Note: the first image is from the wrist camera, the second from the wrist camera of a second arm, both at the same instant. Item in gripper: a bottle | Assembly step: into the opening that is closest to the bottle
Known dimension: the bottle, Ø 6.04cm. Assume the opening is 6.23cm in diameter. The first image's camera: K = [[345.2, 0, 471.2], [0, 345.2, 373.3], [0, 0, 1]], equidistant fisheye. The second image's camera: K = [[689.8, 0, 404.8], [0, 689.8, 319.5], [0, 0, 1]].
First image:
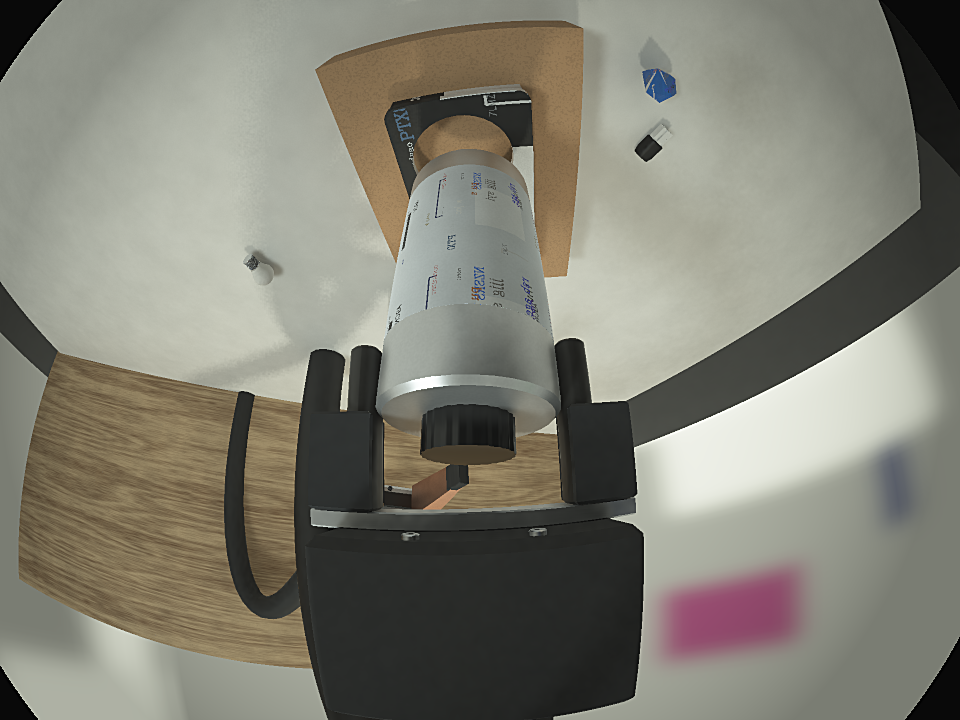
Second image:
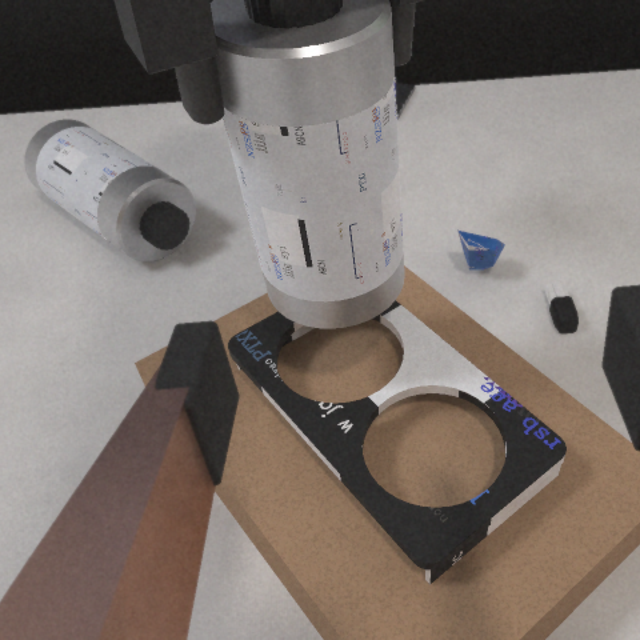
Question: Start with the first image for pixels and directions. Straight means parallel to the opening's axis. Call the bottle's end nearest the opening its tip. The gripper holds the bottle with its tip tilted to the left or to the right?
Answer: The tip is tilted to the right.
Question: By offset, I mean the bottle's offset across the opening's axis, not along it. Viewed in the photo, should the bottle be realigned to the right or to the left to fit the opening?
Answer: Left
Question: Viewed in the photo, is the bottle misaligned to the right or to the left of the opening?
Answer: Right
